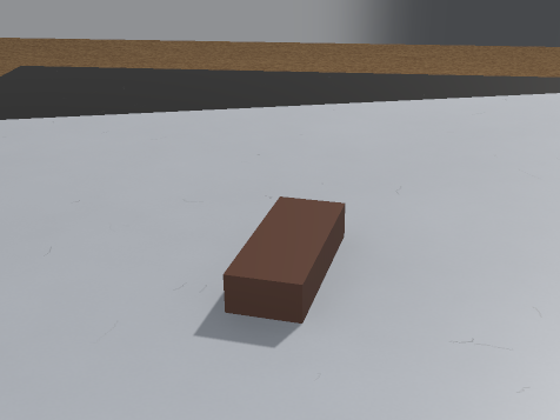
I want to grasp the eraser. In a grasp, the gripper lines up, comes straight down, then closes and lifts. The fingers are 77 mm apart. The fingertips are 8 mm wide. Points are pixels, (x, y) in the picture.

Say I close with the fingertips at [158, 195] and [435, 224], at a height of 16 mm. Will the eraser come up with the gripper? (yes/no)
no
